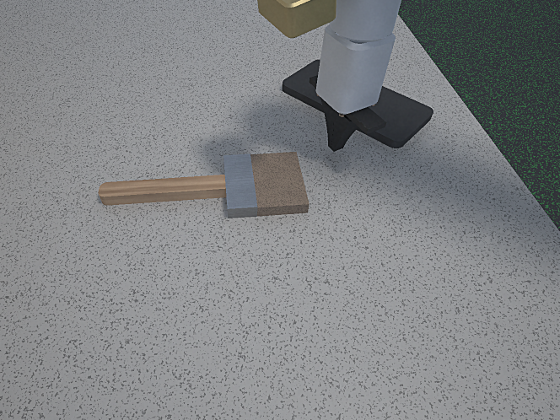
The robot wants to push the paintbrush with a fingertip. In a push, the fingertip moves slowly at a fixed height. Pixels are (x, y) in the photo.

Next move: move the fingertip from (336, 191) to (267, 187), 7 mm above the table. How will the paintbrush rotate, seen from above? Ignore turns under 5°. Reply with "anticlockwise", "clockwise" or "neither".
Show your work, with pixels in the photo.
In the photo, it goes mostly left.
The center of mass is at (229, 185).
The push's line passes through the center of mass.
Pushing left, through the center of mass, slides it with almost no turn.
Answer: neither
